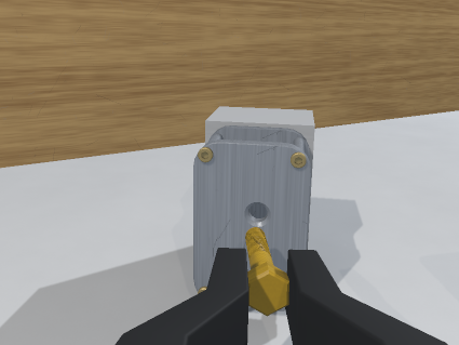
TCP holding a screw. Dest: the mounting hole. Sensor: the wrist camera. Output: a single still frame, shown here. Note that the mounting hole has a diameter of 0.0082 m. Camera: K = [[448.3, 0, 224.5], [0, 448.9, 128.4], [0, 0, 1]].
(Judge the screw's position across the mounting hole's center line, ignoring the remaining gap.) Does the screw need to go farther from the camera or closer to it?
Closer to the camera, by 3.0 mm.
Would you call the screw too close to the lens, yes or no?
No
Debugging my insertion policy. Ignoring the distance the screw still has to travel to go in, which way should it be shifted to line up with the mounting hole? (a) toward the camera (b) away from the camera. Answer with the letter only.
a
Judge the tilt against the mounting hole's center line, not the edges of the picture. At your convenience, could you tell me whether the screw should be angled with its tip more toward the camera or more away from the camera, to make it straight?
Toward
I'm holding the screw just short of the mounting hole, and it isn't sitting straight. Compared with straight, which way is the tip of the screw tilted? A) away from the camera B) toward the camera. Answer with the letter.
A
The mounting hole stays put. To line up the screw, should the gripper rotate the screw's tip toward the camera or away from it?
Rotate the tip 7° toward the camera.
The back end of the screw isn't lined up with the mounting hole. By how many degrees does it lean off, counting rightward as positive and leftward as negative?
+9°
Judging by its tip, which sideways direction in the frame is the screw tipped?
Left
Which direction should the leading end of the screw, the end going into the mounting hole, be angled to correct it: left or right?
right
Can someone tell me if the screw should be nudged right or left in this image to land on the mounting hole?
It should be nudged left.
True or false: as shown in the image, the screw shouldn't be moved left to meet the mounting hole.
False
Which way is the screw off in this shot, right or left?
It's off to the right.
